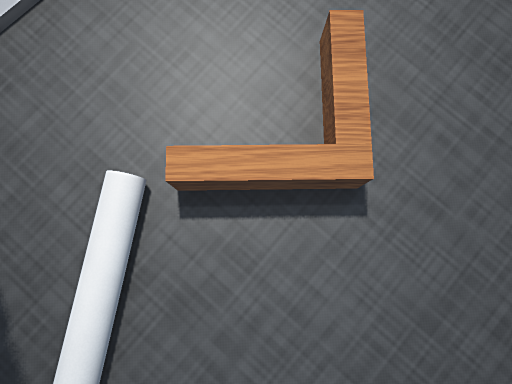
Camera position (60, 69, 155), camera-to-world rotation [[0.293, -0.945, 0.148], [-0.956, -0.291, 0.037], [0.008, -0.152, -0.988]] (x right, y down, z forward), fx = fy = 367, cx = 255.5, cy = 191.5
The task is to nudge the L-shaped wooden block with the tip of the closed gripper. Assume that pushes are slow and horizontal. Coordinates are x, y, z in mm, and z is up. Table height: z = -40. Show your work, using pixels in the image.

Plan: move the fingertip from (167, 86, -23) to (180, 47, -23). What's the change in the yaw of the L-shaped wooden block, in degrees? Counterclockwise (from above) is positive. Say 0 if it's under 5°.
Center of mass: (300, 134)
Path: (282, 41) to (361, 40)
Looking along the push, its line passes 50 mm left of the center of mass.
Pushing on the left turns it clockwise.
Answer: -27
